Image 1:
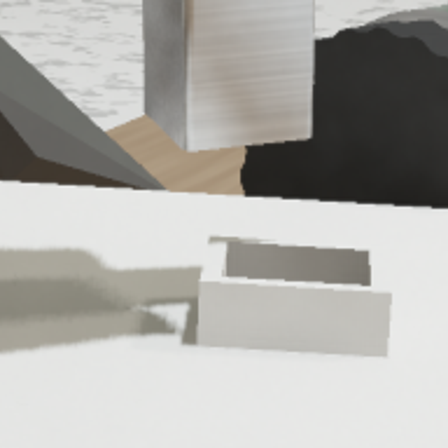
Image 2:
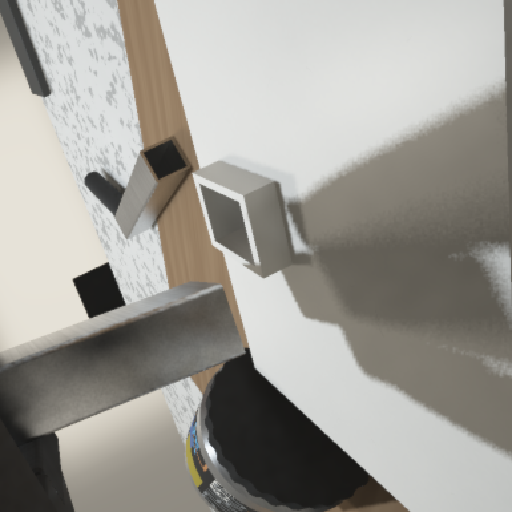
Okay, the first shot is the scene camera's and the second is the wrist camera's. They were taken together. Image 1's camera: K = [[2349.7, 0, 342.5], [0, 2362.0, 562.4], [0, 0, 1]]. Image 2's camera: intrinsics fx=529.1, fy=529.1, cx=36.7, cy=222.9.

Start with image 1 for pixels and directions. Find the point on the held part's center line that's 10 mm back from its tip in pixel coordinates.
[227, 34]
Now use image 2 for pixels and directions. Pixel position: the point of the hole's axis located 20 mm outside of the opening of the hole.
[145, 262]
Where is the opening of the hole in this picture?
[226, 223]
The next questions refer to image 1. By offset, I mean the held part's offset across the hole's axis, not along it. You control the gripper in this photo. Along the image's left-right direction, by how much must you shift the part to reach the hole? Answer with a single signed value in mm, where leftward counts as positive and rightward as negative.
-8 mm
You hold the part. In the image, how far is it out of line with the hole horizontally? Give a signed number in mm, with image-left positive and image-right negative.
+8 mm
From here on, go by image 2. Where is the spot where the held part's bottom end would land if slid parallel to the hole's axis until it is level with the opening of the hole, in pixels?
[263, 291]
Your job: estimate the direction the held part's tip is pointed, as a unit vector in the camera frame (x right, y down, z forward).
[0.94, -0.31, 0.17]
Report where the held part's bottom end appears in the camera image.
[215, 315]
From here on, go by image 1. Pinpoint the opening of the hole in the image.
[297, 263]
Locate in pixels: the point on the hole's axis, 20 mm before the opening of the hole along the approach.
[308, 74]
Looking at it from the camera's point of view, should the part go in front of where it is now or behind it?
front
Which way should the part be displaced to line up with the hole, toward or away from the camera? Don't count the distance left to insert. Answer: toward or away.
toward
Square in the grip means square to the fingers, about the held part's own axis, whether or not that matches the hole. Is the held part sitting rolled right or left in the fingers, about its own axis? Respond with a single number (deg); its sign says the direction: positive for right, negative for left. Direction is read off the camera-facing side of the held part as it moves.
-1
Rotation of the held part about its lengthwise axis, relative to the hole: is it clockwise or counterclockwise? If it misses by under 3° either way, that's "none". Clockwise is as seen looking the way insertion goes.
Counterclockwise
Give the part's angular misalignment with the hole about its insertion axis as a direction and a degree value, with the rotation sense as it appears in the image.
anticlockwise 23 deg
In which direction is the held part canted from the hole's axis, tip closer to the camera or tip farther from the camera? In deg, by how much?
Farther, 8°
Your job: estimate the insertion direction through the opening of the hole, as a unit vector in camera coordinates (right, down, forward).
[-0.06, 0.93, 0.36]
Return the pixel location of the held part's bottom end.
[227, 123]
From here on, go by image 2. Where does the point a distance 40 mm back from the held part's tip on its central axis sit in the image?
[39, 384]
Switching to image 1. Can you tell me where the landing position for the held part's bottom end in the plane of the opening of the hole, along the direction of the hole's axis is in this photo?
[222, 227]
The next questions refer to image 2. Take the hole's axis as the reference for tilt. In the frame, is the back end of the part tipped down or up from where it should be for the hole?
up
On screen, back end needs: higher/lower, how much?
Lower, 5°
